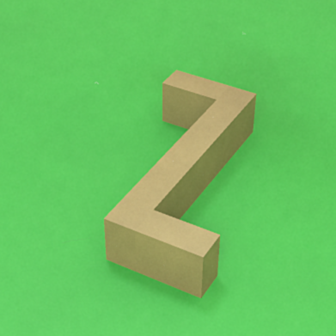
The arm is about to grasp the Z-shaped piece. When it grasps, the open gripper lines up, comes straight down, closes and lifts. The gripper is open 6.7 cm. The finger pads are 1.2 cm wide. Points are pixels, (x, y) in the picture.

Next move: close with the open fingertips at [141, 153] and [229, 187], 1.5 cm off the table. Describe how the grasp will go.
It's held firmly, and lifts cleanly.
